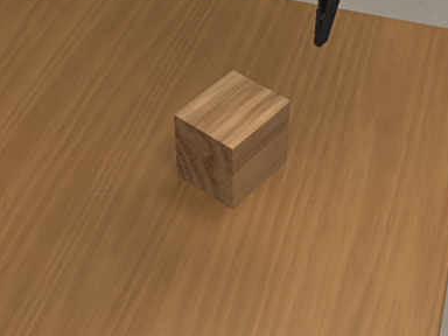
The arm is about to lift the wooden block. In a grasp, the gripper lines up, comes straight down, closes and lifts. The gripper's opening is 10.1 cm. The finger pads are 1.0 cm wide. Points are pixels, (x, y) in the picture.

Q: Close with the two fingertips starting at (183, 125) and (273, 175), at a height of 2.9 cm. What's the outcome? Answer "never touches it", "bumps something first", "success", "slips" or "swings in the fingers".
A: success
